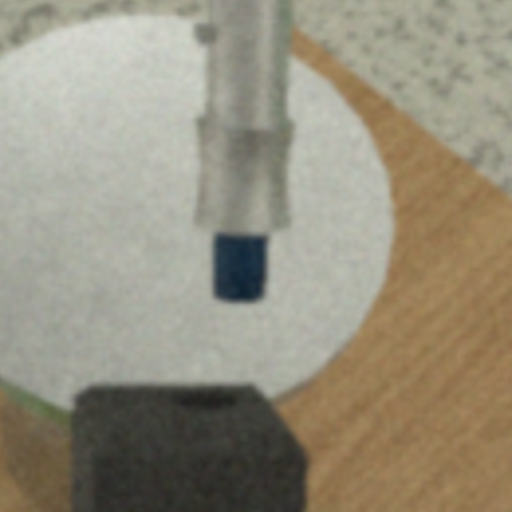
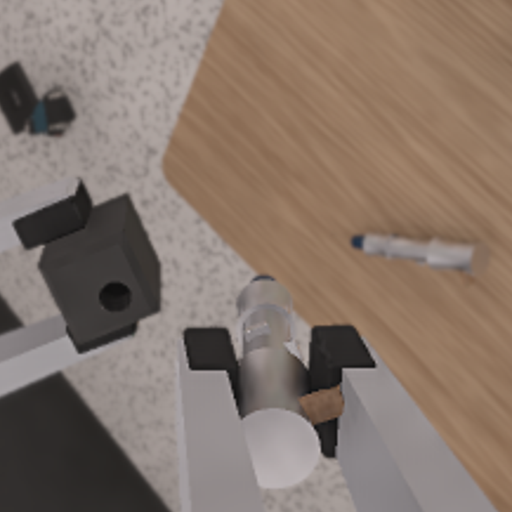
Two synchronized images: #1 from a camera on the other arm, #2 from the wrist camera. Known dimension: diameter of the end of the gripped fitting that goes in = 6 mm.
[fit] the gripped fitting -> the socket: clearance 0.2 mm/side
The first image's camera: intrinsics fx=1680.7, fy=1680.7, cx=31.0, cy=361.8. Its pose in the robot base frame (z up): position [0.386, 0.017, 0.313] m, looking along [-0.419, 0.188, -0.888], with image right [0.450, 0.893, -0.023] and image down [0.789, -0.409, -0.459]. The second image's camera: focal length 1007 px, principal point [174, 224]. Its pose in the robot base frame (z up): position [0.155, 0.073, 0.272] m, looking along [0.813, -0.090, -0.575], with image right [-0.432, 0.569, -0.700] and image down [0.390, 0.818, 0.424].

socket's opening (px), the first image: [204, 399]
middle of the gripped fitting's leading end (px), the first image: [238, 296]
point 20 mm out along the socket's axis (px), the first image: [211, 187]
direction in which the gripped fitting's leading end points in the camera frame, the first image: [0.00, 0.95, 0.33]
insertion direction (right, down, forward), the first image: [-0.01, 0.97, 0.26]
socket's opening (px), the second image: [115, 297]
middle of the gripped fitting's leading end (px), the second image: [263, 288]
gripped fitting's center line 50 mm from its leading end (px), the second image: [271, 419]
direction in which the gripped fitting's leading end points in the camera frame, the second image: [0.06, -0.33, 0.94]
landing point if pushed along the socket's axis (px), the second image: [261, 281]
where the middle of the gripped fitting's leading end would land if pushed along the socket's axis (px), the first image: [237, 326]
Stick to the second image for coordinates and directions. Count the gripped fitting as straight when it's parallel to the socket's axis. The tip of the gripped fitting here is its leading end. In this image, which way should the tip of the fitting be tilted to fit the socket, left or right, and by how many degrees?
Left, 4 degrees
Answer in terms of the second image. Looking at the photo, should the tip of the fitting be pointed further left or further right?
It should be pointed further left.
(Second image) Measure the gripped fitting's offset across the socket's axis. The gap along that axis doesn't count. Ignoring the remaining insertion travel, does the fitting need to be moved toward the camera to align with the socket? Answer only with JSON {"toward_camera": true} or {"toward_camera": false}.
{"toward_camera": false}
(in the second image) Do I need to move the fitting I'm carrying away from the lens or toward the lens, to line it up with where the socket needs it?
I need to move it away from the lens.
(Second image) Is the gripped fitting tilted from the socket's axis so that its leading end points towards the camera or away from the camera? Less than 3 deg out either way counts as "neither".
neither
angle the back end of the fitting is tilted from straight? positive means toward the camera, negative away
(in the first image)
+4°
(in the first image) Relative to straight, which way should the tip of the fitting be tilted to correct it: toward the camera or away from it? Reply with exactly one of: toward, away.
toward
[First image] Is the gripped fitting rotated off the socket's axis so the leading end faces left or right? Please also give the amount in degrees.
0 deg
